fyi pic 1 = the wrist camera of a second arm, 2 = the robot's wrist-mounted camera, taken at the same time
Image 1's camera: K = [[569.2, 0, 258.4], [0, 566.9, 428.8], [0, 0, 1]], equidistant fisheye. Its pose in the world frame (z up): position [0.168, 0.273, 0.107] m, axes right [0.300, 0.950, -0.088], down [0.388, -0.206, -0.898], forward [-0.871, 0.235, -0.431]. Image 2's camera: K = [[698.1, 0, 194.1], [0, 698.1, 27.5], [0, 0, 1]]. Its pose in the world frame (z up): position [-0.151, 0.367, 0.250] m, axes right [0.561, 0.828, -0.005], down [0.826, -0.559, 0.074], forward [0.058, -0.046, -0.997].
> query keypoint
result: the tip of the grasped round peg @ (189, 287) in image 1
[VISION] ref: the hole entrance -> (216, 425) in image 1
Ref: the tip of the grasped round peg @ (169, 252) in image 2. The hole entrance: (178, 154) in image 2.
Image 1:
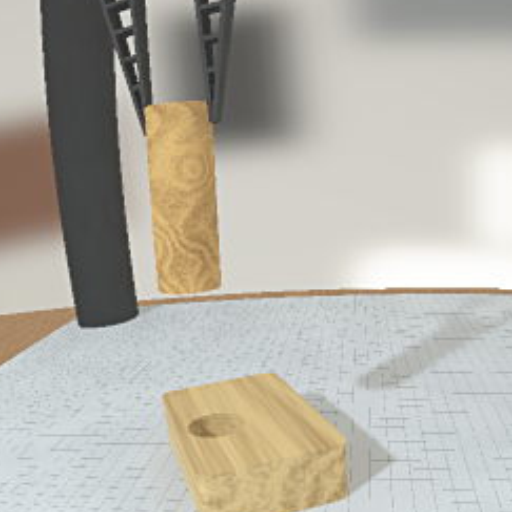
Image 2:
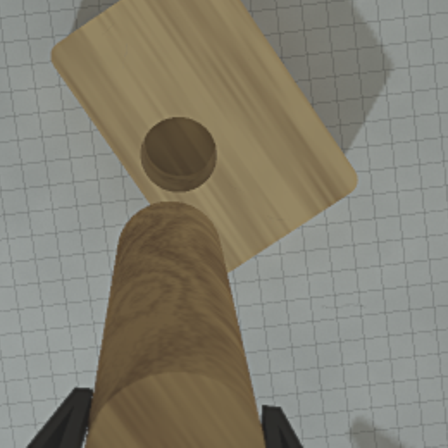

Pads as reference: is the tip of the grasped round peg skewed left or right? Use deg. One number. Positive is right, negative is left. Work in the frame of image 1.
-4
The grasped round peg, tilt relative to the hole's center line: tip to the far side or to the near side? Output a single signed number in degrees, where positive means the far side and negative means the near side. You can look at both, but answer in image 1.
1
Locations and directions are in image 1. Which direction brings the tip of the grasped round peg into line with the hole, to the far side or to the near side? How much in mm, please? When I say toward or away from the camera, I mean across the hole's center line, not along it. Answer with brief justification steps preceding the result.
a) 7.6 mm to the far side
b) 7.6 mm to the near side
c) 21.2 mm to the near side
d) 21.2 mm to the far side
Image 1: tip at (189, 287), hole at (216, 425)
Image 2: tip at (169, 252), hole at (178, 154)
Let g be the gap along the axis, d the offset away from image 1's camera, and s the offset to the right in image 1
s ≈ -4.0 mm
In image 1 it looks 65.3 mm out along the axis: 0.91 g + 0.42 d = 65.3
In image 2 it looks 27.2 mm out along the axis: 0.25 g - 0.84 d - 0.49 s = 27.2
Solving: g = 75.3 mm, d = -7.6 mm
=> a
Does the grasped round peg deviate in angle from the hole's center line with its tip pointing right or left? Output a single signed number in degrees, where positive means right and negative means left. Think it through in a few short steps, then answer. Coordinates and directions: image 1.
Tip at (189, 287)
50 mm back along its center line: (182, 180)
If it were straight, that would be at (177, 181)
The difference has a component of 5.3 px right
At about 2.24 px/mm, that's 5.3 / 2.24 = 2.4 mm
Its back end leans asin(2.4 / 50) = 3° that way, so its tip points left
=> -3
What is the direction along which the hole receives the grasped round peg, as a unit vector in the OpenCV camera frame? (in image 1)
[0.09, 0.90, 0.43]
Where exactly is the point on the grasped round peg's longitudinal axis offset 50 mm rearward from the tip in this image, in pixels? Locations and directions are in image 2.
(171, 345)
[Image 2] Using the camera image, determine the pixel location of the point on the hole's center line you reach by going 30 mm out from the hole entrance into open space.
(176, 176)
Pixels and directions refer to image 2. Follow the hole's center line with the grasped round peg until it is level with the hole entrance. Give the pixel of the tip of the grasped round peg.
(177, 176)
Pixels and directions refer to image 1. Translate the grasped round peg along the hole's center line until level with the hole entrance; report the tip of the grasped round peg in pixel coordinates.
(209, 432)
